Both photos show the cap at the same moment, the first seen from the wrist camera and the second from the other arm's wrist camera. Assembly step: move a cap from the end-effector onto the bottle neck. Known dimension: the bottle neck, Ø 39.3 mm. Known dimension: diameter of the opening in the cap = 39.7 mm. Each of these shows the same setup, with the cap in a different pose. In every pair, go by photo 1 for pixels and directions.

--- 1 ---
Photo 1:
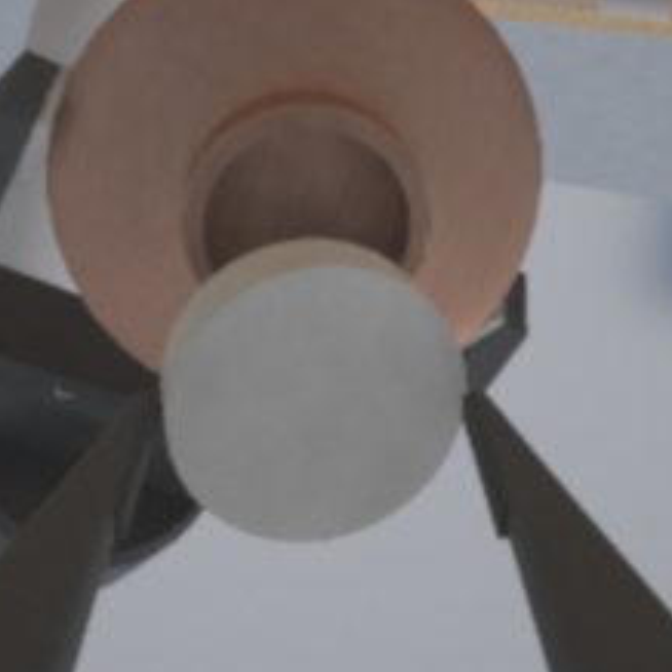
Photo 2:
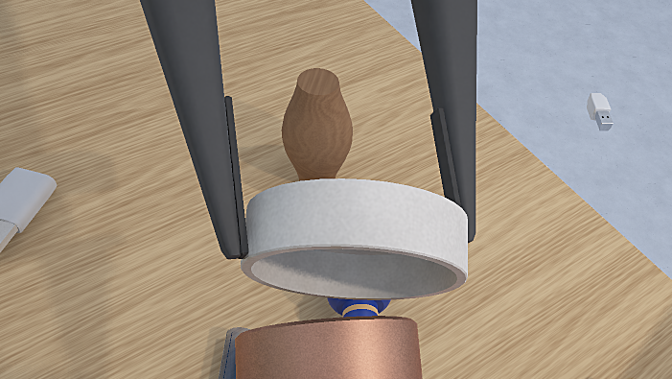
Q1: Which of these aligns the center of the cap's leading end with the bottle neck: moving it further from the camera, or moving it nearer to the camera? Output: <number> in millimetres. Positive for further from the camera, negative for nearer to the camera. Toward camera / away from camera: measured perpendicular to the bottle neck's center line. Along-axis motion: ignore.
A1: -20.3

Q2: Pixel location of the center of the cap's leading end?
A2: [304, 372]

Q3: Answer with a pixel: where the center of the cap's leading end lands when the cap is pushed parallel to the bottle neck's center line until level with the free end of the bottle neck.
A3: [301, 351]

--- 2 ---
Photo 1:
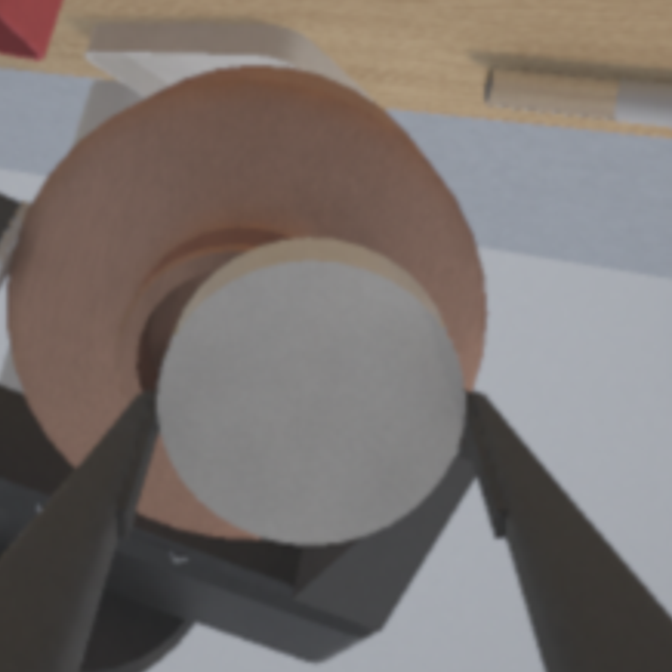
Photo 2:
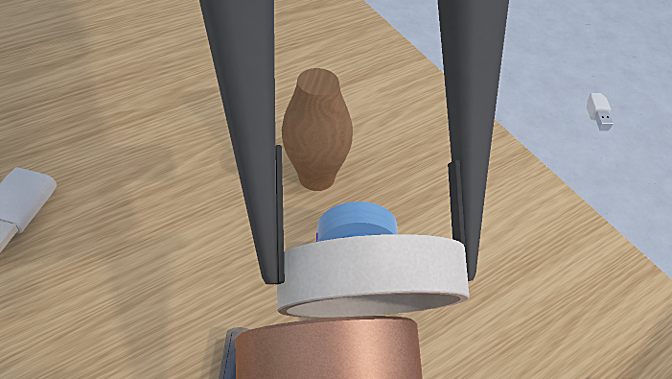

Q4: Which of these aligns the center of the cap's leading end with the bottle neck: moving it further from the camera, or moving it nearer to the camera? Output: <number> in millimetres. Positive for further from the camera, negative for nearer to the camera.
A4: 1.8

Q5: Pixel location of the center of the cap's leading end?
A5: [311, 374]

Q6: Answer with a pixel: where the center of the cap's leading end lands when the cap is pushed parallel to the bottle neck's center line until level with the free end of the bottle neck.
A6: [311, 362]

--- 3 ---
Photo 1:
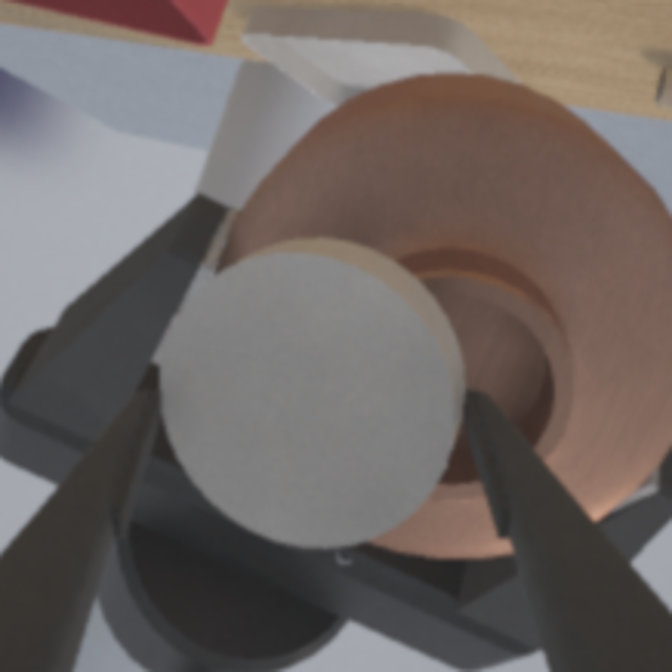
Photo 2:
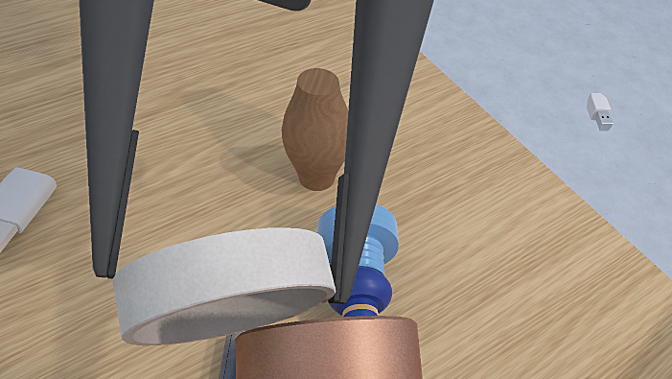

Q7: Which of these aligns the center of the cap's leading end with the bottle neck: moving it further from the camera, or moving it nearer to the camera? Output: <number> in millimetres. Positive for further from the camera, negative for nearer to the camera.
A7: 1.0

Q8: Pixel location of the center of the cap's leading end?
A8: [322, 377]

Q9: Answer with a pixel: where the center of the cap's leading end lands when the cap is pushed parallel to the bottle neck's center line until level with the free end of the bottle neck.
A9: [325, 367]

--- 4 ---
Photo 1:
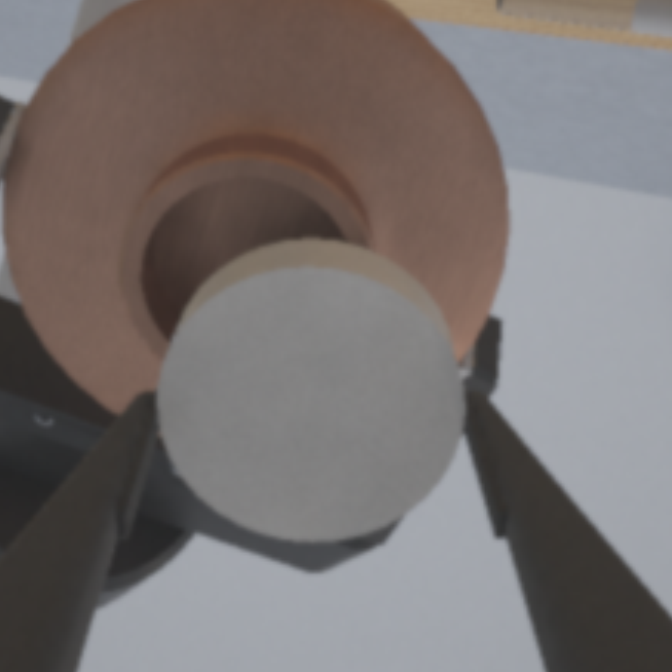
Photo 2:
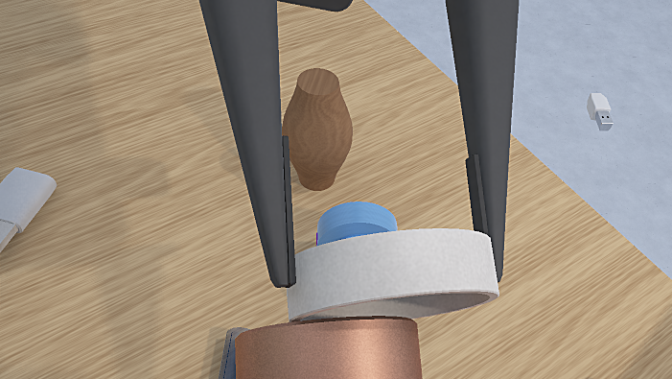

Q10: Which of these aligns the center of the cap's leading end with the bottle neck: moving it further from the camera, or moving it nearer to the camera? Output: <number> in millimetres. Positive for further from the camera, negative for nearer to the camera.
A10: -13.9

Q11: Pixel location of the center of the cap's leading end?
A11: [313, 372]

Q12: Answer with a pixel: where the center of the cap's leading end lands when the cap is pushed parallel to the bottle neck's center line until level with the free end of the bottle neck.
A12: [313, 368]
